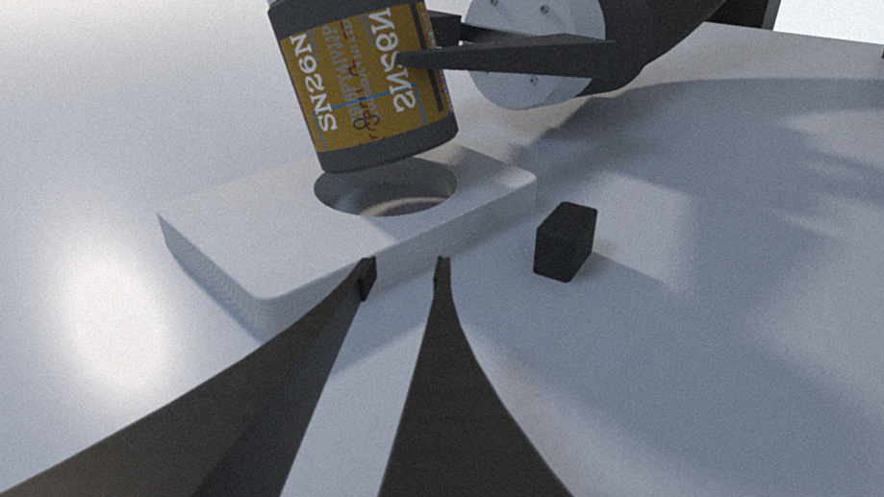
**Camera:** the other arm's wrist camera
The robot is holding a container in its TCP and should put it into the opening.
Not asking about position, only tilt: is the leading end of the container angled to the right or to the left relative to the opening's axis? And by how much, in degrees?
right, 14°
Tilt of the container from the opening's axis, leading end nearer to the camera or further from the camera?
nearer
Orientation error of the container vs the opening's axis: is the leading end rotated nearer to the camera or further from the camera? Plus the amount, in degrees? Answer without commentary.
nearer, 15°
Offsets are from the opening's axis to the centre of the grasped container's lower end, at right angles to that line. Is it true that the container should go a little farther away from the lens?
No
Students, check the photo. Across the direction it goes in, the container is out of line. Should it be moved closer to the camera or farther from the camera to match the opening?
Closer
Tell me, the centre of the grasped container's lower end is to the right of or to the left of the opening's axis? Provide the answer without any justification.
right
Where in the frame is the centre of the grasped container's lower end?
(391, 152)
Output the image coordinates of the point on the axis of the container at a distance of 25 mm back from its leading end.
(374, 97)
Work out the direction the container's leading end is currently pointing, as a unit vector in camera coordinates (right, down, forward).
[0.26, 0.91, 0.32]
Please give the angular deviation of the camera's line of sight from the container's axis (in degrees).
83°
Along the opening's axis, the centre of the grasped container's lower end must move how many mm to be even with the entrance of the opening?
12.6 mm
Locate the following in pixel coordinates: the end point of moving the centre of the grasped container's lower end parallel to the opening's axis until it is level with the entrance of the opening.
(393, 178)
